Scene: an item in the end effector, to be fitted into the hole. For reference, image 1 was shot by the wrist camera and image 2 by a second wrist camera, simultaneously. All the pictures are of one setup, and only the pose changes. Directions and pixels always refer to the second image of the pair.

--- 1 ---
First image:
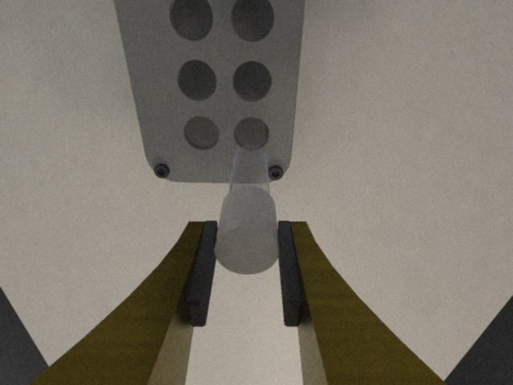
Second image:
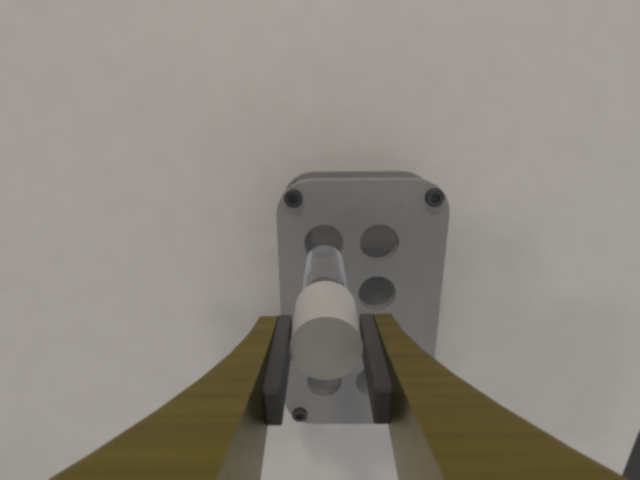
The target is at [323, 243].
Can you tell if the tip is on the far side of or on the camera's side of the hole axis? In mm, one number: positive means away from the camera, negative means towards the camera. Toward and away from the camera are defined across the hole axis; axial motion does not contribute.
-0.7
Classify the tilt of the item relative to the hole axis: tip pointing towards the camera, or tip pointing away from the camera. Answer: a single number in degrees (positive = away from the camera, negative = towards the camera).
0.0
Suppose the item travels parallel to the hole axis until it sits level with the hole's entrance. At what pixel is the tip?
[323, 241]
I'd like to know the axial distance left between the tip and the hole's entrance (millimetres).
17.7 mm

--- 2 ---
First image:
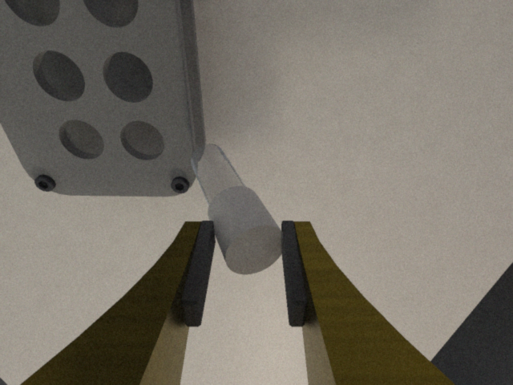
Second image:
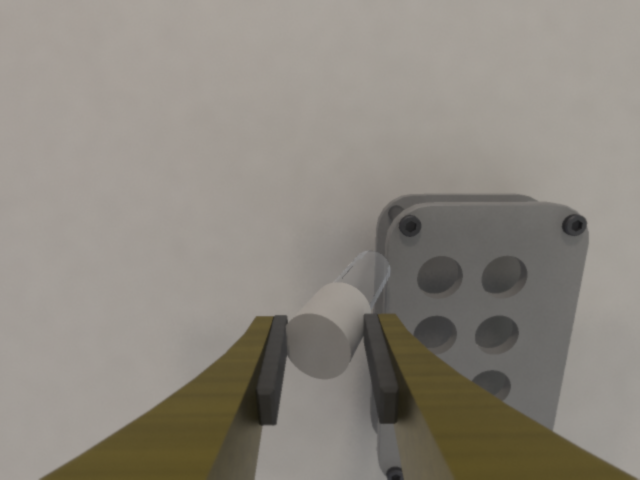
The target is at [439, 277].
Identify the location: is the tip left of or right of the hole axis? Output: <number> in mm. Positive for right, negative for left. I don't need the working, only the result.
-18.9
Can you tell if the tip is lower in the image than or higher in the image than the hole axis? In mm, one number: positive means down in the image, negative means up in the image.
-3.7
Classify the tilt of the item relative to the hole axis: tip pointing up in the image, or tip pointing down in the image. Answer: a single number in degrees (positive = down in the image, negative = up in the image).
-1.3
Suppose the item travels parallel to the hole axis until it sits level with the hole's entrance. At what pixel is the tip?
[370, 264]
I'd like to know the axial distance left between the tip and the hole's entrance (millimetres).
2.6 mm

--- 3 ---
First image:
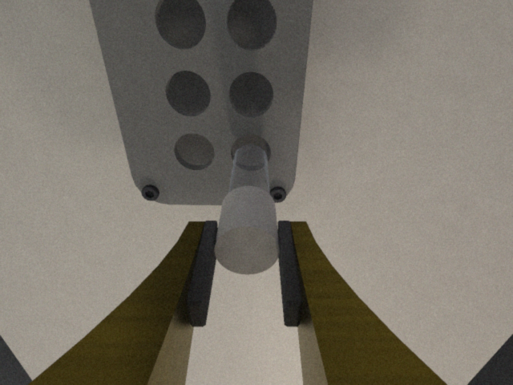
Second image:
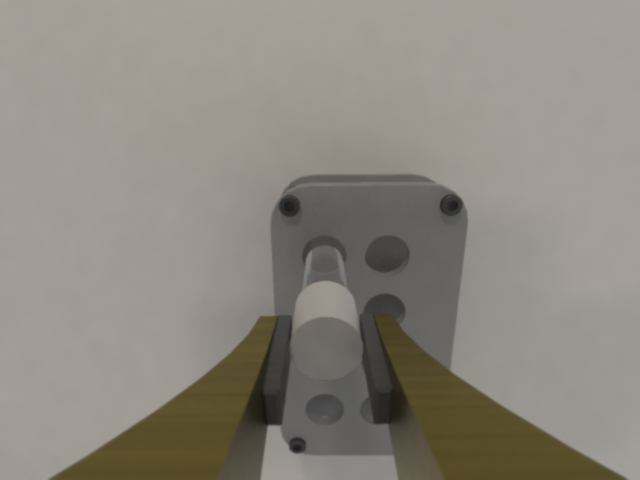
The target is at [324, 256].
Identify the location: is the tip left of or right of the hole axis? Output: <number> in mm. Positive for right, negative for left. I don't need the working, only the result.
0.0
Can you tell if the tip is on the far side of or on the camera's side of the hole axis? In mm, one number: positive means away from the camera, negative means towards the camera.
0.0
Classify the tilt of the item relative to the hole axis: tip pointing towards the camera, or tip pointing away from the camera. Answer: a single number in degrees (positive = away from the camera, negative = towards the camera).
0.0
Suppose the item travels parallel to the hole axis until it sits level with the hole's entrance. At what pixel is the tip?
[324, 256]
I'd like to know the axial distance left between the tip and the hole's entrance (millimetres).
3.6 mm

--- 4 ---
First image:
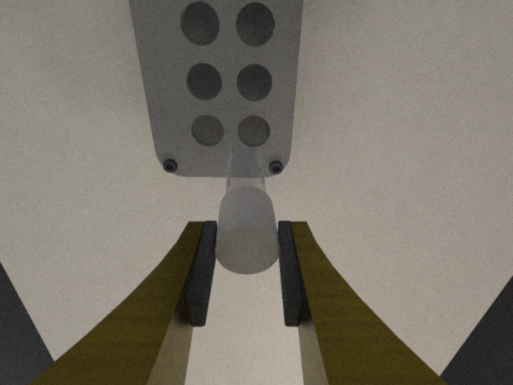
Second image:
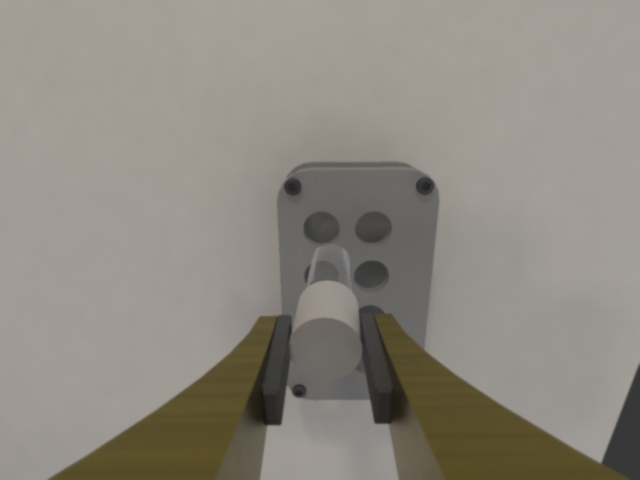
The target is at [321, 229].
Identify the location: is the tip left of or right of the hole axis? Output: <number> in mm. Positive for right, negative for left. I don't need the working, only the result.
2.5
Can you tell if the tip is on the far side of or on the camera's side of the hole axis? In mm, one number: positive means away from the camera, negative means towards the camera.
0.5
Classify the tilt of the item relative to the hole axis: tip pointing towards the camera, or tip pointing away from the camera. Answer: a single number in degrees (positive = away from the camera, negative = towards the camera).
0.2
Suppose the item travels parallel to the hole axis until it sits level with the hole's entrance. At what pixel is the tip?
[328, 230]
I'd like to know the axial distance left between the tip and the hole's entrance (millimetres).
26.4 mm

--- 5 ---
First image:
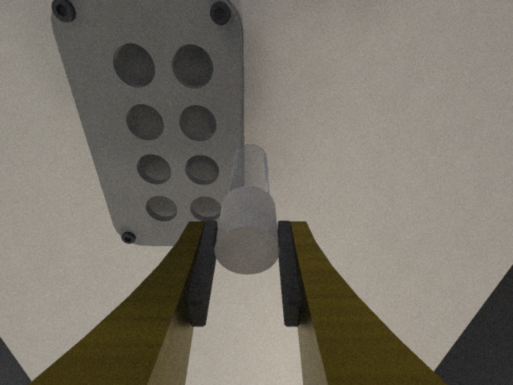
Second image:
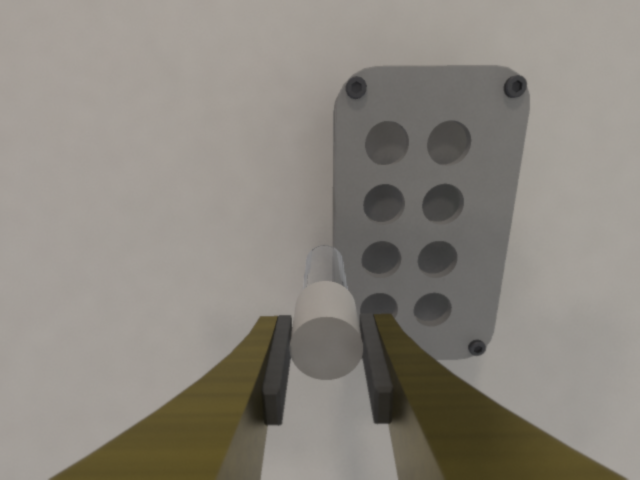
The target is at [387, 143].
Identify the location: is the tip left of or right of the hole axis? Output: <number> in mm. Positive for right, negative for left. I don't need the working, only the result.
-17.7
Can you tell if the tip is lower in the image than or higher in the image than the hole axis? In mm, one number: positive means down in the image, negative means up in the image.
29.8
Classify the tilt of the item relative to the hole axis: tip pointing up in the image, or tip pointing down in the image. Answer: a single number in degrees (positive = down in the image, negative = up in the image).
0.0
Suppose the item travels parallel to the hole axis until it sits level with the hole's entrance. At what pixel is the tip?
[324, 244]
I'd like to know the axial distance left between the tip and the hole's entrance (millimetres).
14.9 mm
